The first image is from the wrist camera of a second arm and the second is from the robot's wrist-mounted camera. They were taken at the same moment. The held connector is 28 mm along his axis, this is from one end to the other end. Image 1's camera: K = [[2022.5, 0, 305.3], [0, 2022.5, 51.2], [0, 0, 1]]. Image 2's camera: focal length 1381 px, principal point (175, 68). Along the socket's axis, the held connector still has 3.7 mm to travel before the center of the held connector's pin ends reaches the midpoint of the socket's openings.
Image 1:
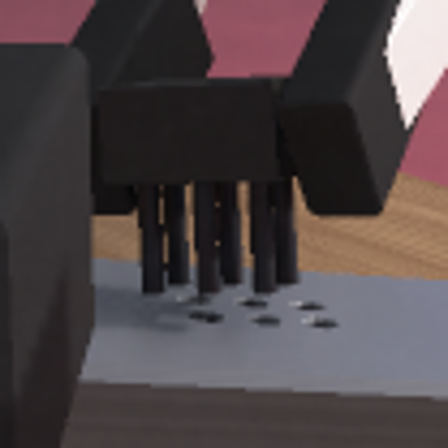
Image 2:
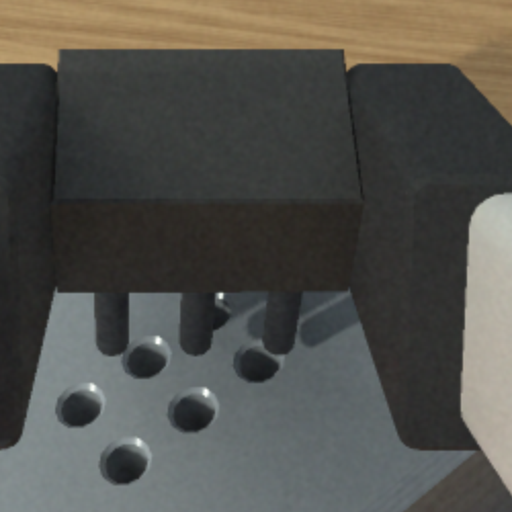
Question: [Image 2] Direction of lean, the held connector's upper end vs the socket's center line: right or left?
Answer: right
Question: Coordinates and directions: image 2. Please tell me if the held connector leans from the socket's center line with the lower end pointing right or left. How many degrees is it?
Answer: left, 11°
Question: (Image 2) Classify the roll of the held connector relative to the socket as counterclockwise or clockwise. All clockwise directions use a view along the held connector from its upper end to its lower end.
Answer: clockwise
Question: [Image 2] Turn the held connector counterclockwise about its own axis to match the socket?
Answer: yes
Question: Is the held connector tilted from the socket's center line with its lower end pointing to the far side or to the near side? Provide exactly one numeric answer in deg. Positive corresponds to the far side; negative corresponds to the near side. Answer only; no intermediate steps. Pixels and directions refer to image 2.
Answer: 6
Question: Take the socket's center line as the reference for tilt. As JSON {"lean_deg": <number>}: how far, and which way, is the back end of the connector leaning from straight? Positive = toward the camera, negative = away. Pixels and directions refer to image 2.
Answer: {"lean_deg": 6}
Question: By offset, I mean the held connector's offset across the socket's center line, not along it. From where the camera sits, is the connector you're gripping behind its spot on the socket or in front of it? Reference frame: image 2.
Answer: Behind
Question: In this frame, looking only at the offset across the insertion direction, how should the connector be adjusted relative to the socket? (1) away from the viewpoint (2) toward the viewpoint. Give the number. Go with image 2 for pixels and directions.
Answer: 2
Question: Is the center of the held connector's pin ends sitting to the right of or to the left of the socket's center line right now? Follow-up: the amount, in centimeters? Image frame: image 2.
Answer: right, 0.5 cm
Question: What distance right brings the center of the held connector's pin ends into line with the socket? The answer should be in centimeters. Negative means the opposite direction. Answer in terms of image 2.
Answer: -0.5
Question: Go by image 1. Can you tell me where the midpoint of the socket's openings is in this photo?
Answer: (257, 311)
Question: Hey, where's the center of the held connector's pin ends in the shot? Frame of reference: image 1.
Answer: (221, 288)
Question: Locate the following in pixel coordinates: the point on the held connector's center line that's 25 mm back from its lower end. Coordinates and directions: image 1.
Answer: (210, 103)
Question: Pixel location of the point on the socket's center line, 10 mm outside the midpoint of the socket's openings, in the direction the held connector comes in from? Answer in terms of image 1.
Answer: (266, 240)
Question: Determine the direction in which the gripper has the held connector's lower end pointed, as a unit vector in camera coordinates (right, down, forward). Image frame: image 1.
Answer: [0.06, 1.00, 0.02]
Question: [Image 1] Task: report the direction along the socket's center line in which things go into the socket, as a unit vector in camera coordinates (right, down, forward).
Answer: [-0.13, 0.98, 0.14]
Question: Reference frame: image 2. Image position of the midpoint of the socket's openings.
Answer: (169, 383)
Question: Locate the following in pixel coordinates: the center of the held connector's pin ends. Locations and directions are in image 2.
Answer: (194, 306)
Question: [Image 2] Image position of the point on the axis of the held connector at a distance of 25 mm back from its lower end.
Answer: (203, 143)
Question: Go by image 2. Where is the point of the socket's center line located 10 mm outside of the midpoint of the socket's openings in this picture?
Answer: (148, 324)
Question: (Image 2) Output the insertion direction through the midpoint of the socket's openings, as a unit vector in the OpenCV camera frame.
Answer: [0.19, 0.70, 0.69]
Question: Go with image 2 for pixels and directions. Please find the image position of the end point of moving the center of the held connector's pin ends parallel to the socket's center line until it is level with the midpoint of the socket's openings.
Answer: (201, 327)
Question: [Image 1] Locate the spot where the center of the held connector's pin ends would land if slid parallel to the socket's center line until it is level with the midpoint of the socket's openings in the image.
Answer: (217, 315)
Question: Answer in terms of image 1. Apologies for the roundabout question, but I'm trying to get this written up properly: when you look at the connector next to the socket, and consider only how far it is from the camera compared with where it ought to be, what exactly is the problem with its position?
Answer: It's too close to the camera
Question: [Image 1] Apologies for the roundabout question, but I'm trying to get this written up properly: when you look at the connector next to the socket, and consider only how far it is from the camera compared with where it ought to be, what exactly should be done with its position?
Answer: Move it farther from the camera
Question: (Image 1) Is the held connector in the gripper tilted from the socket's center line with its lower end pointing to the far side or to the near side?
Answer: near side
